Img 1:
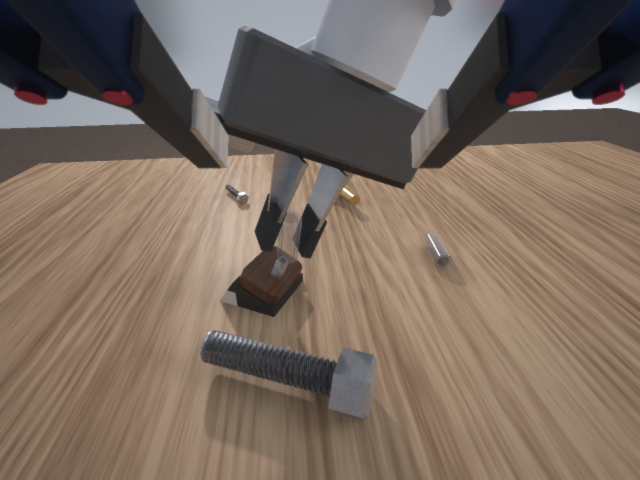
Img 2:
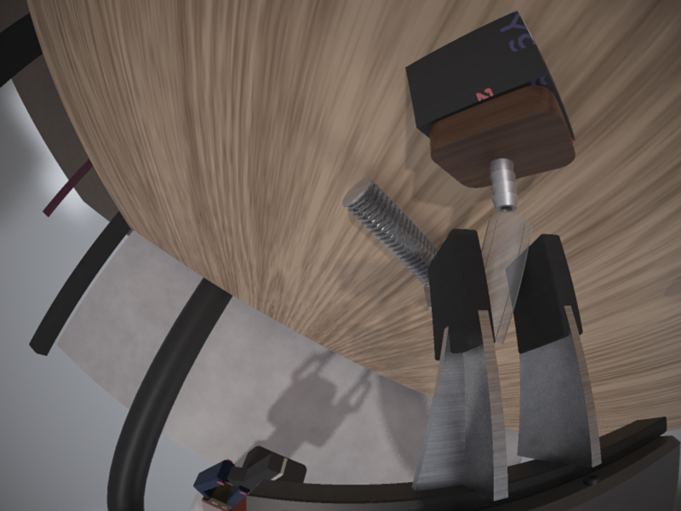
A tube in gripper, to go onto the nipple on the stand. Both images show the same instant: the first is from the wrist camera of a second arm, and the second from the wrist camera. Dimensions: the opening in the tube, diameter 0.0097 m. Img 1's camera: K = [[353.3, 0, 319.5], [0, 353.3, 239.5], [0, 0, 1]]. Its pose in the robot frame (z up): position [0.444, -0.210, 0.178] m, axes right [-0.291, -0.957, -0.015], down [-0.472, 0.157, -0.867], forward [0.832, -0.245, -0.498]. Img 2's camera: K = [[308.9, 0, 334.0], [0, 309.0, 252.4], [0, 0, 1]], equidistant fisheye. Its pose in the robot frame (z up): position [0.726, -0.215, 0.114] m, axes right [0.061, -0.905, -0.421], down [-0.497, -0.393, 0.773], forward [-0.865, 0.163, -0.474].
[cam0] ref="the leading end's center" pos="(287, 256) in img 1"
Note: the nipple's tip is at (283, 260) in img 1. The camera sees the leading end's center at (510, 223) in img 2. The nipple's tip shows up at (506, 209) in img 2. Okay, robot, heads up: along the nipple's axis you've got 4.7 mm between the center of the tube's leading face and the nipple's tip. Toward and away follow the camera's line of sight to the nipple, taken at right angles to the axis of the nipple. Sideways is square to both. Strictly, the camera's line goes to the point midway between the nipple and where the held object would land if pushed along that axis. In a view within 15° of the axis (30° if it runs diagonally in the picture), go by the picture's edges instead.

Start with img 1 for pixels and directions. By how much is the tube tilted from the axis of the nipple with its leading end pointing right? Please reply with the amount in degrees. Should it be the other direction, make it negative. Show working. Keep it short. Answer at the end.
Leading end at (287, 256)
30 mm back along its center line: (289, 226)
If it were straight, that would be at (301, 225)
The difference has a component of 10.2 px left
At about 1.5 px/mm, that's 10.2 / 1.5 = 6.8 mm
Its back end leans asin(6.8 / 30) = 13° that way, so its leading end points right
So: +13
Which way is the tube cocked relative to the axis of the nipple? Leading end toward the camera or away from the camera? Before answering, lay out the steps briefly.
Leading end at (287, 256)
30 mm back along its center line: (289, 226)
If it were straight, that would be at (301, 225)
The difference has a component of 4.6 px toward the camera
At about 0.9 px/mm, that's 4.6 / 0.9 = 5.1 mm
Its back end leans asin(5.1 / 30) = 10° that way, so its leading end points away from the camera
So: away
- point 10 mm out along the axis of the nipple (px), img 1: (287, 250)
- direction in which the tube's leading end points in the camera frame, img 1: [-0.12, 0.67, 0.73]
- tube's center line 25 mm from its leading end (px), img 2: (492, 296)
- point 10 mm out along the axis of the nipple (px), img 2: (508, 238)
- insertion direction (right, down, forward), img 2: [0.10, -0.97, 0.24]
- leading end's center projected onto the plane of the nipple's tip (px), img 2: (509, 209)
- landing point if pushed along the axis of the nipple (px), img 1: (285, 260)
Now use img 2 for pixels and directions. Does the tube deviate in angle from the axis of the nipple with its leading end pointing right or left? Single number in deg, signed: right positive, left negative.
+15
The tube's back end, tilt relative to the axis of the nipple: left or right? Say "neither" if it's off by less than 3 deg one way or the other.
left
